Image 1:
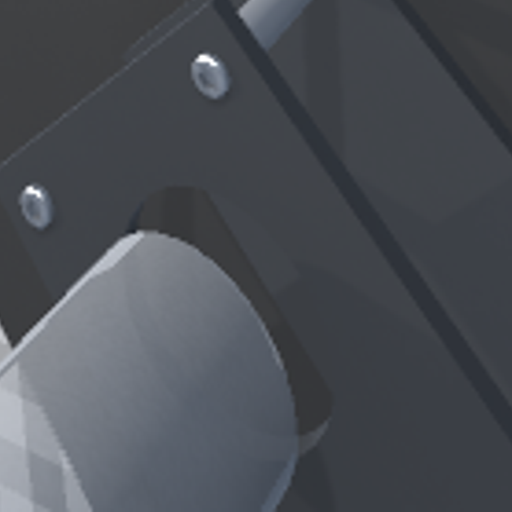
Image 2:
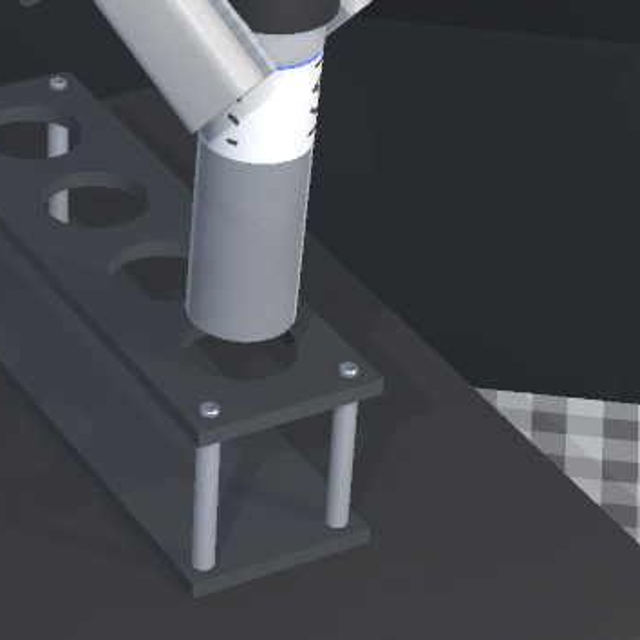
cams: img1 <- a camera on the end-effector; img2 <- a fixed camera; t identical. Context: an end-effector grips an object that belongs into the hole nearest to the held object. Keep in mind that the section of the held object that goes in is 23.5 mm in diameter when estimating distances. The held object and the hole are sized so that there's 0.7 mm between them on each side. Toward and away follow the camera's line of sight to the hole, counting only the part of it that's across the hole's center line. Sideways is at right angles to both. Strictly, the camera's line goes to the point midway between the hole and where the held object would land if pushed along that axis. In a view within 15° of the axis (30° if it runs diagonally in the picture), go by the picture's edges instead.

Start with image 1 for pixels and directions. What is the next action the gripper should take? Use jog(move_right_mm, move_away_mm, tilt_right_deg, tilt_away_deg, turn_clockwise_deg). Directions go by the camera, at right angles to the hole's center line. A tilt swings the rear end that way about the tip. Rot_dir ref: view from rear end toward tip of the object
jog(0.0, 0.5, 2, 0, 0)
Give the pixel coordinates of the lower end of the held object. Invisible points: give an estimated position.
(193, 361)
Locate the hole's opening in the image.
(221, 317)
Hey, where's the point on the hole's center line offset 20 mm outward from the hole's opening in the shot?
(147, 430)
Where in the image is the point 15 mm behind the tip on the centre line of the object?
(127, 447)
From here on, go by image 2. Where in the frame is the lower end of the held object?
(240, 313)
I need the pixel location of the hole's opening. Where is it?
(240, 347)
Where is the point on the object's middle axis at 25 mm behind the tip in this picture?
(249, 213)
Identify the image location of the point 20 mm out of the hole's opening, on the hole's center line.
(244, 268)
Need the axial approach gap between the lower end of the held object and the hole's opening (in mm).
8.8 mm
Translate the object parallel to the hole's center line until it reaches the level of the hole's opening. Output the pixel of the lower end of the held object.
(238, 348)
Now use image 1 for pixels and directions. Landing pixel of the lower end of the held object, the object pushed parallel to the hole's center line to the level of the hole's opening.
(223, 314)
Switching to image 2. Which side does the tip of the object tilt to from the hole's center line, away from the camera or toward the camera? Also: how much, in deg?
Away, 1°
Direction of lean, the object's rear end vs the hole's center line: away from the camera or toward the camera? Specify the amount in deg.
Toward, 1°
